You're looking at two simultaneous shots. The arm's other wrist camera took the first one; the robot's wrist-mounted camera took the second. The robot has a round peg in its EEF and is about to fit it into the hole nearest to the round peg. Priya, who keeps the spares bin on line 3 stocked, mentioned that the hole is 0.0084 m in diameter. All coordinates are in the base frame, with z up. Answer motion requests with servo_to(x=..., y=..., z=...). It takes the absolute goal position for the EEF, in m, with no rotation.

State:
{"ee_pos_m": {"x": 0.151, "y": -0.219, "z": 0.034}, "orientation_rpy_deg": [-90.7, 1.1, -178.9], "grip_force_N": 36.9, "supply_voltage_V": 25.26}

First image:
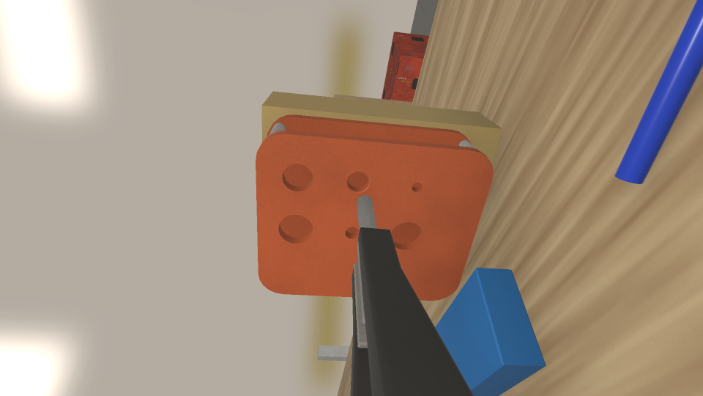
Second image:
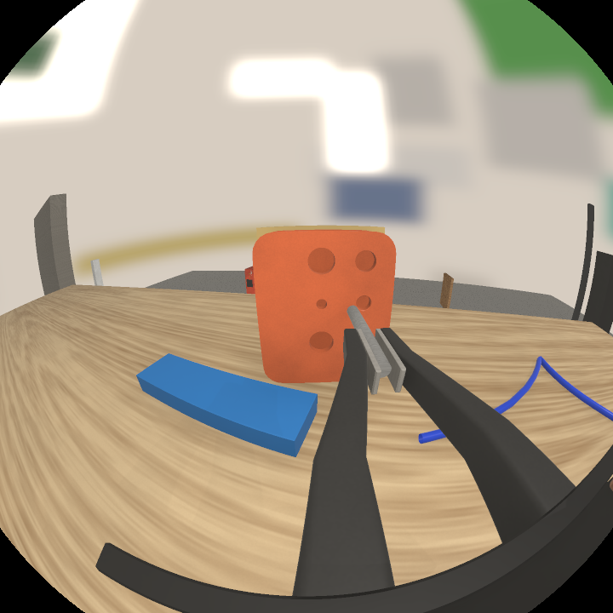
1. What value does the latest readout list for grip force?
36.9 N
